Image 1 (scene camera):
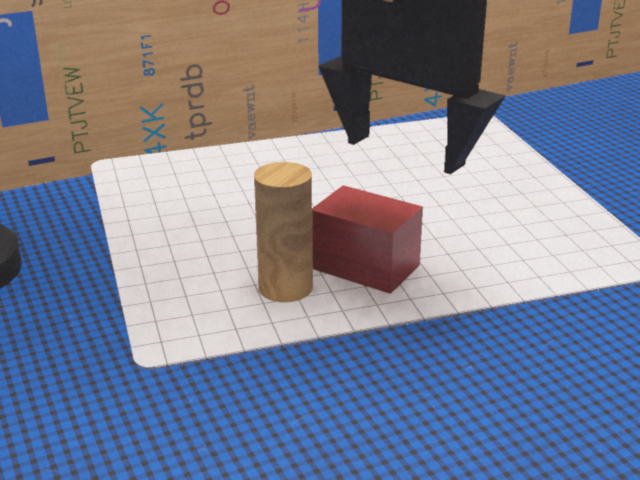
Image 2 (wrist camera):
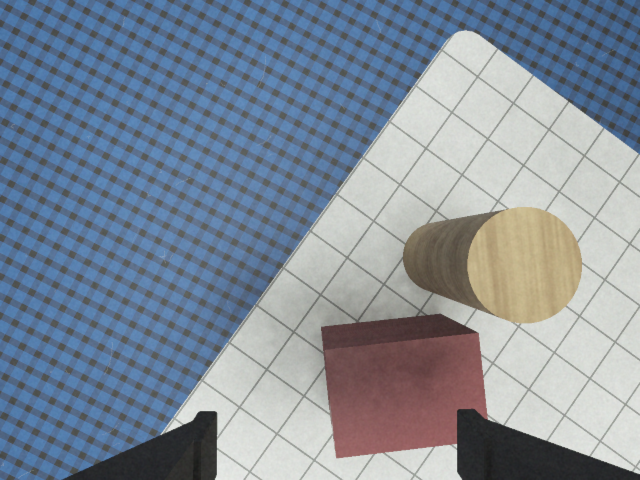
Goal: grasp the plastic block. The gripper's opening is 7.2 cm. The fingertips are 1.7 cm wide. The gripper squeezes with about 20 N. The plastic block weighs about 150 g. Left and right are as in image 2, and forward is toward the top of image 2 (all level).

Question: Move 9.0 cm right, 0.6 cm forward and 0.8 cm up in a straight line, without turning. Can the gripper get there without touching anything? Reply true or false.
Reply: true
